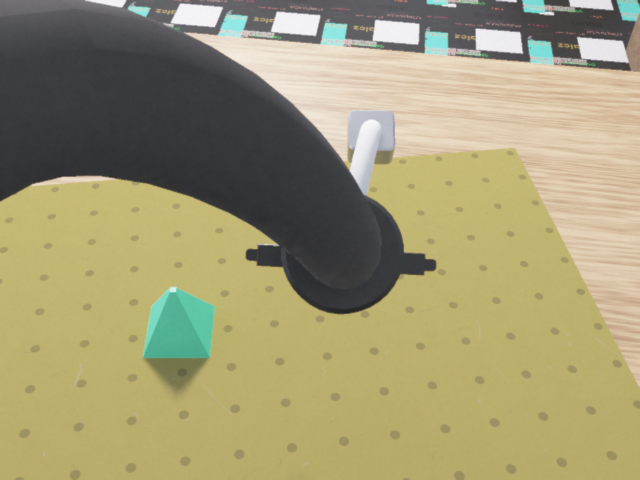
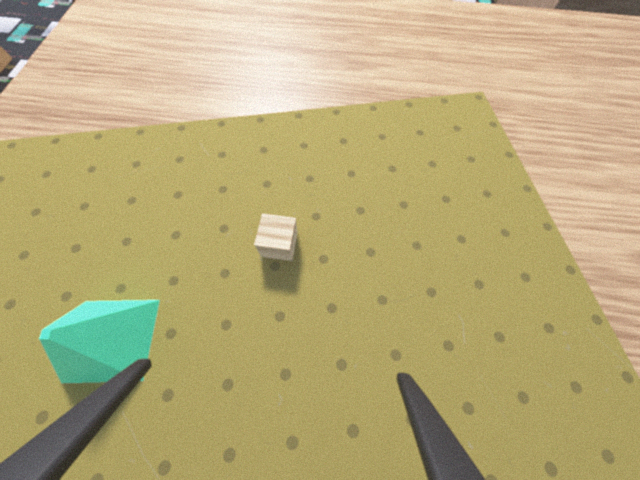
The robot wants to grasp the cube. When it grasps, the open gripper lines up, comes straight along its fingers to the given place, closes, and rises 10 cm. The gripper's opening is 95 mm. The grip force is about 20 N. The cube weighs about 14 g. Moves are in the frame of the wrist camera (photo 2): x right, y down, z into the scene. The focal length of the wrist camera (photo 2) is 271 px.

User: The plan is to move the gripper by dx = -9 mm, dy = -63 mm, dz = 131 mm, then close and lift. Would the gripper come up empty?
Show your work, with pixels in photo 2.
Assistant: Open fingertips: (234, 222) and (343, 228)
Their height above the table: 17 mm
Way in: clear.
The fingers overlap it by 17 mm from their tips.
Width at the pads: 28 mm
Once gripped, the pads press on it about 5° from head-on.
Weight: about 14 g
Center of mass: (277, 237)
The pads can hold that.
Answer: No

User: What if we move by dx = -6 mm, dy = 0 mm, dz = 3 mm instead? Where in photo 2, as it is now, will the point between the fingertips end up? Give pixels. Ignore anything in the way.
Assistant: (260, 366)

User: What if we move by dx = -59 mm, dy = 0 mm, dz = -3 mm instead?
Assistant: (116, 373)

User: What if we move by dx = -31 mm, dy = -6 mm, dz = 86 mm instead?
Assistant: (250, 302)

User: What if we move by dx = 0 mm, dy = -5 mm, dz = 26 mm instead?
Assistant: (283, 333)

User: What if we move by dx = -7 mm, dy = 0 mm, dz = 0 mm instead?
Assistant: (256, 369)

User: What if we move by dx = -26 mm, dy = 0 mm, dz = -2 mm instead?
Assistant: (205, 372)

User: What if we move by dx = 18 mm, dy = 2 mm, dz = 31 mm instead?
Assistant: (320, 345)

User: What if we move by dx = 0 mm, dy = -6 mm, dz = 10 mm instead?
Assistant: (277, 343)
